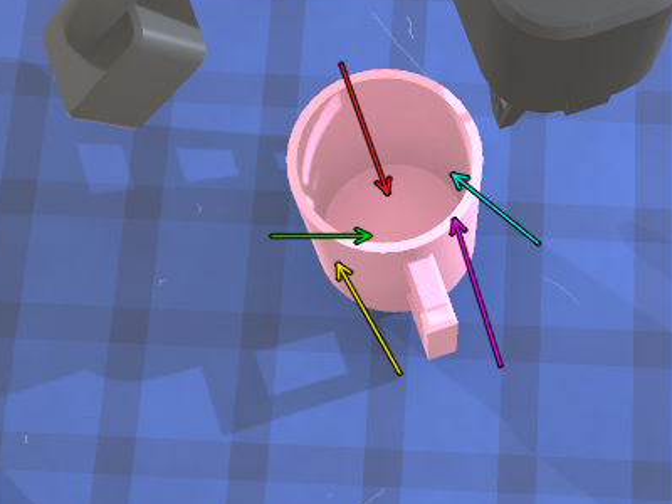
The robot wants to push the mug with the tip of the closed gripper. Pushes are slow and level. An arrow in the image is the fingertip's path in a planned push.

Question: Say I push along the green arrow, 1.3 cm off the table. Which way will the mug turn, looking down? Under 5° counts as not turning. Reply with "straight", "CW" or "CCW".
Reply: straight

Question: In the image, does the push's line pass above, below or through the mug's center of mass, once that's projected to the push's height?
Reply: Through it

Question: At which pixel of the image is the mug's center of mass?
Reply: [396, 220]

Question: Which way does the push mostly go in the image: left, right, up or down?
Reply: right

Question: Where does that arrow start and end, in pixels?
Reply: From [271, 236] to [369, 235]
